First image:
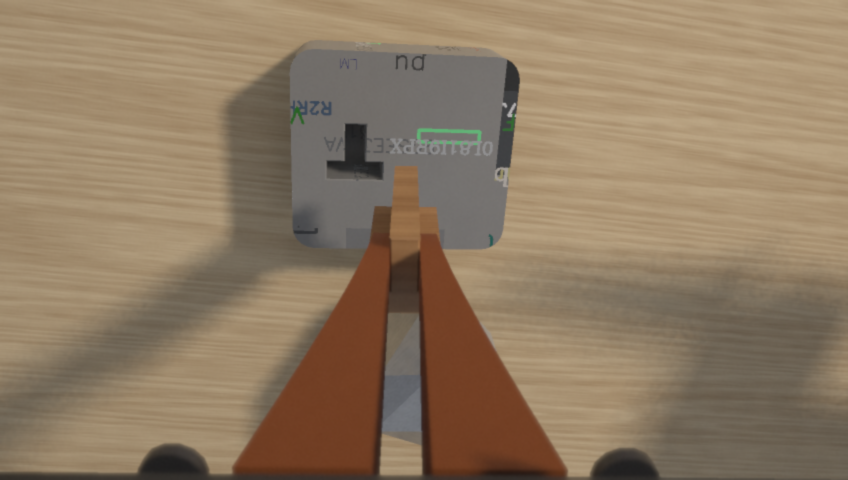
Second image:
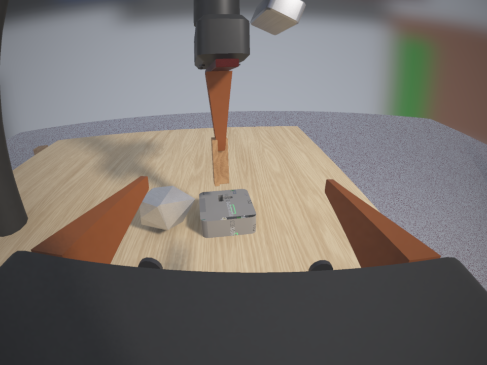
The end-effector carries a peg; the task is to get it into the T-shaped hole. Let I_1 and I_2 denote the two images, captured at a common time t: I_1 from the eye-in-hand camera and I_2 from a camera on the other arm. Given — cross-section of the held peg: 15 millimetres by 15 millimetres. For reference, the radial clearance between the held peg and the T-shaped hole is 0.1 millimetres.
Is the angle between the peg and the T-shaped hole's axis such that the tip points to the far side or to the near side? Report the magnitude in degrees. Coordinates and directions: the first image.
Far side, 1°
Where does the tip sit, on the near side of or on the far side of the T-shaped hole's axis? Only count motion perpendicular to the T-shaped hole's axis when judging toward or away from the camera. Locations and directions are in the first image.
Far side
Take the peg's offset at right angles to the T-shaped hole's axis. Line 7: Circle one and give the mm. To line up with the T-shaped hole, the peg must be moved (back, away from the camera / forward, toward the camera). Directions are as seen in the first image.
Forward, toward the camera, 6 mm
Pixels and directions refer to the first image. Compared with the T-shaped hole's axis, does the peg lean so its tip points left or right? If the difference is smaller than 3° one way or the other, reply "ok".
Right
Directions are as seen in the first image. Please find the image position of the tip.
[405, 195]
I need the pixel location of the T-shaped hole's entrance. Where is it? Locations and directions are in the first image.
[354, 152]
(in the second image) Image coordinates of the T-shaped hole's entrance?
[225, 197]
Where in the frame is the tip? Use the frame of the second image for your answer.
[221, 183]
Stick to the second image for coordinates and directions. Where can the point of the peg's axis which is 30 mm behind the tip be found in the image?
[220, 154]
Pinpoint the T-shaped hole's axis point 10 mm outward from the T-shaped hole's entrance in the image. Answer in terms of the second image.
[224, 189]
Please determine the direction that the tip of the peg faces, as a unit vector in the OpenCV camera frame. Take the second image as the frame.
[0.02, 0.94, 0.35]
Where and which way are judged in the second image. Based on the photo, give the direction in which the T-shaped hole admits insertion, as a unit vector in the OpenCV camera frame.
[0.01, 0.90, 0.44]
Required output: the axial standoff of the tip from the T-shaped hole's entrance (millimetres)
23 mm
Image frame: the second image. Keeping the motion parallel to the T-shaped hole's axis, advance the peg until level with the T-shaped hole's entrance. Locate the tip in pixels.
[222, 203]
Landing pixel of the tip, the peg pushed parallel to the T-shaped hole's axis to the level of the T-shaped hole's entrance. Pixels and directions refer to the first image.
[398, 168]
